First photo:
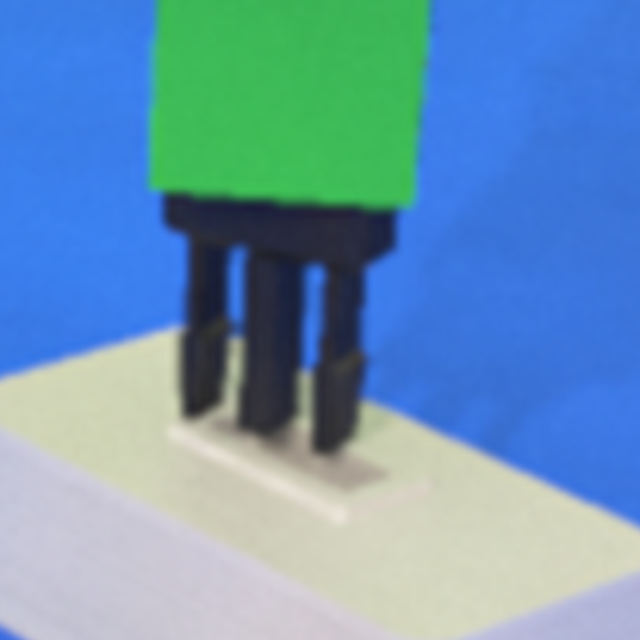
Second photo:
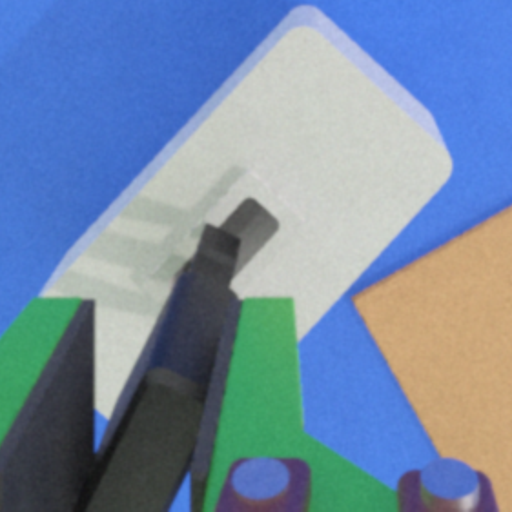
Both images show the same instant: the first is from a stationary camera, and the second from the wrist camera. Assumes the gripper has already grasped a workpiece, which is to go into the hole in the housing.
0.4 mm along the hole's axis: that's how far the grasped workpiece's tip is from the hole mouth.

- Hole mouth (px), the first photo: (299, 449)
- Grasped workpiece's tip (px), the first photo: (267, 427)
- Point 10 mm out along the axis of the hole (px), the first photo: (307, 353)
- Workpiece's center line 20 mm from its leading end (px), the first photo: (277, 232)
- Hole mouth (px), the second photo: (223, 255)
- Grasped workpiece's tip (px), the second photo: (200, 277)
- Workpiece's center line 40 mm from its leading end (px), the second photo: (142, 468)
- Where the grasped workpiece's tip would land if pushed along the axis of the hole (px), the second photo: (201, 276)
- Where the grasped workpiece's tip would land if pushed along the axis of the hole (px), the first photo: (267, 431)
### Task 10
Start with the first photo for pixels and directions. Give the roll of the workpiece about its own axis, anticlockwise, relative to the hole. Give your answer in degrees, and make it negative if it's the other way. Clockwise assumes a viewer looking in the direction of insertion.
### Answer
17
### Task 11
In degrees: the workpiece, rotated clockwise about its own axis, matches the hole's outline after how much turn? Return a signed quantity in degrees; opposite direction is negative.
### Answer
17
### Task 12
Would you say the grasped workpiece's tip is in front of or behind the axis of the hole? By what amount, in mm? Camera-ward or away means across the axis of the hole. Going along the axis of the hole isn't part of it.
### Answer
Behind, 3.6 mm
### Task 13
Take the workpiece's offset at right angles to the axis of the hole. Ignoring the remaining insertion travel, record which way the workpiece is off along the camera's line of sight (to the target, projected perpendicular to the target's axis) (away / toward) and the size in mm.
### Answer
Away, 3.6 mm
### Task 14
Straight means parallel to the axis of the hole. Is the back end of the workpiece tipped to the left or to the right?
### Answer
left
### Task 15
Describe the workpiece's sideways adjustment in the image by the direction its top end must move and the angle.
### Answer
Right, 2°
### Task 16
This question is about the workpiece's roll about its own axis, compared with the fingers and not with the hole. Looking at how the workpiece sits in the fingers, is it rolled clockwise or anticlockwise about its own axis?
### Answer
Clockwise
